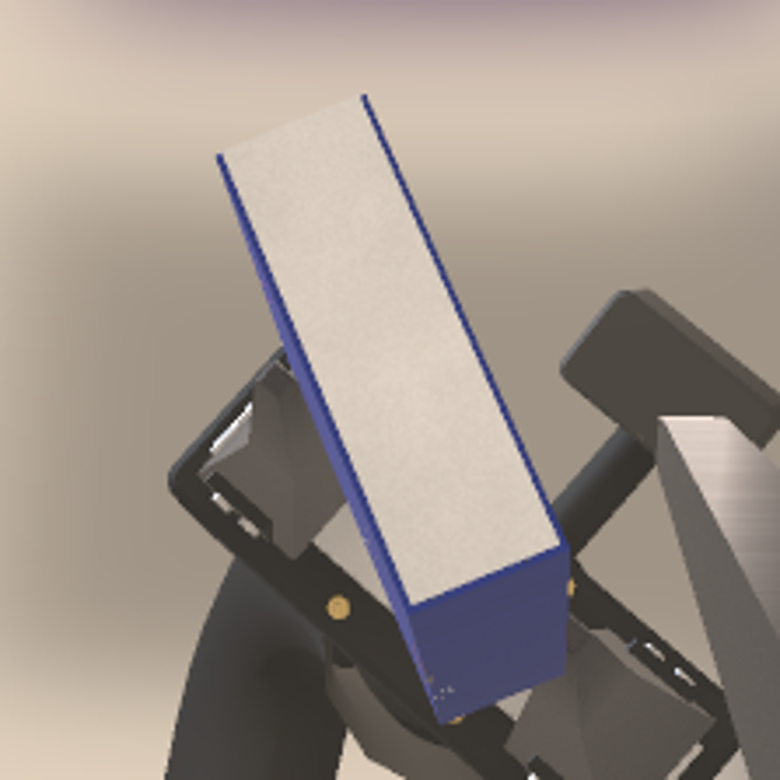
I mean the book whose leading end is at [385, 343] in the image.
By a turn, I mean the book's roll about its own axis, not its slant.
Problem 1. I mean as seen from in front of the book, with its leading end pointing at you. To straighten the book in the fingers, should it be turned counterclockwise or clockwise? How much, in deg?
26° counterclockwise
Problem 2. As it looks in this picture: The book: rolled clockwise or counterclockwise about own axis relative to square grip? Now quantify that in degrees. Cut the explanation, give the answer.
26° clockwise
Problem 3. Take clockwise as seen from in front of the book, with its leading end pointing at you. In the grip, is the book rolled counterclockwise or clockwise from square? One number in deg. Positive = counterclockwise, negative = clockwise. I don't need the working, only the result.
-26
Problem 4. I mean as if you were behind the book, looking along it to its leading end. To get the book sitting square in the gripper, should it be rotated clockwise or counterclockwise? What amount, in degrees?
26° clockwise
